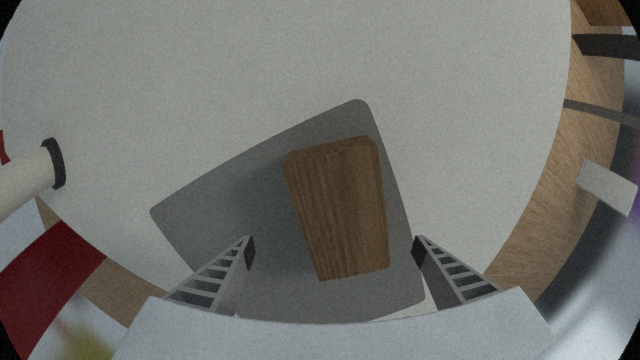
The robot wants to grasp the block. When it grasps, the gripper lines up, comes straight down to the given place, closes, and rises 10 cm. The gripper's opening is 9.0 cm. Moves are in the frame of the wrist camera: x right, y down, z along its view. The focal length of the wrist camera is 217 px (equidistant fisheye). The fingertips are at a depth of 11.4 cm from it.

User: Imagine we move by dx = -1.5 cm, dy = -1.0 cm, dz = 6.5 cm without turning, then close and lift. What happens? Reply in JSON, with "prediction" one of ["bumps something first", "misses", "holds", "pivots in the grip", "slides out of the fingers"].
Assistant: {"prediction": "bumps something first"}

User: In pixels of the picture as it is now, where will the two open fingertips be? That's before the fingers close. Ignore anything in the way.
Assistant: (259, 210) and (365, 211)

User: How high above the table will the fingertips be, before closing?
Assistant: 1.2 cm
